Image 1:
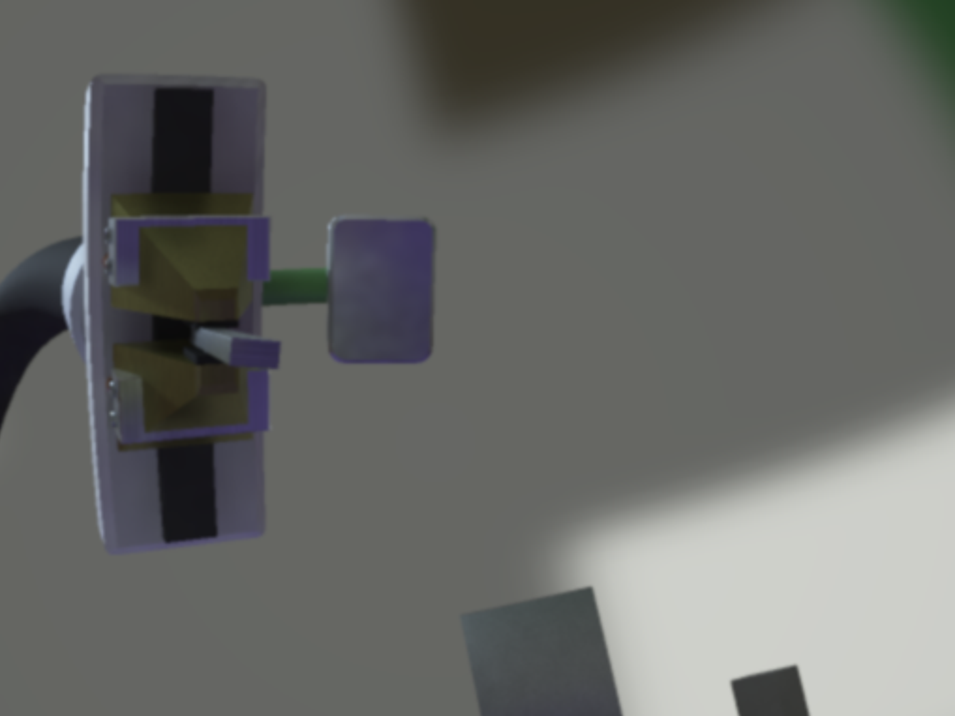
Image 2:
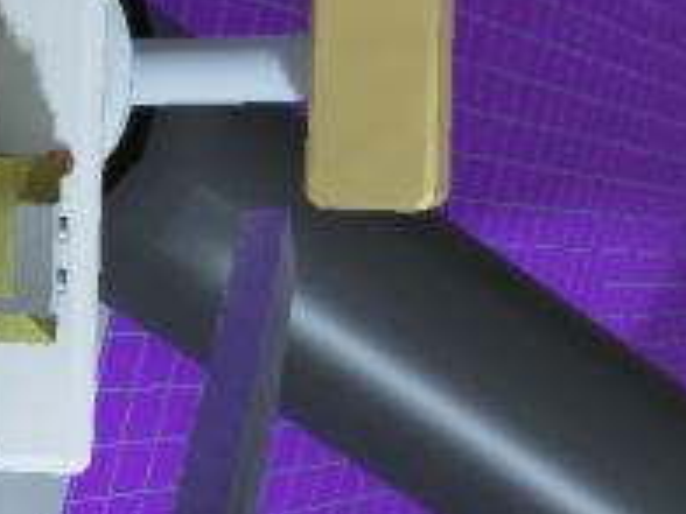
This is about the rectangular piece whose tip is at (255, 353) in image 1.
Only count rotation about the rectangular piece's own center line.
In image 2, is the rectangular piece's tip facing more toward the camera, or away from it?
away
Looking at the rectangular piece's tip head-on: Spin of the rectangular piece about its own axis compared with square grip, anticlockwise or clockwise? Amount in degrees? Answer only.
clockwise, 7°
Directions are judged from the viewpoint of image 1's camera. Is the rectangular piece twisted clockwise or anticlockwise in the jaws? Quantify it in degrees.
clockwise, 7°
